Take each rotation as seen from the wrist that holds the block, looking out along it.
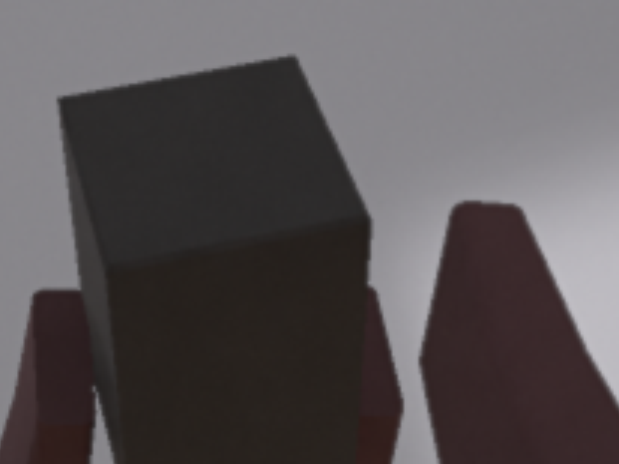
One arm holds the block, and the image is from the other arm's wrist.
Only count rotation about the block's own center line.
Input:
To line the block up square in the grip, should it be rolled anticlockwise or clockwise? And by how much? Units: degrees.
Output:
7° anticlockwise
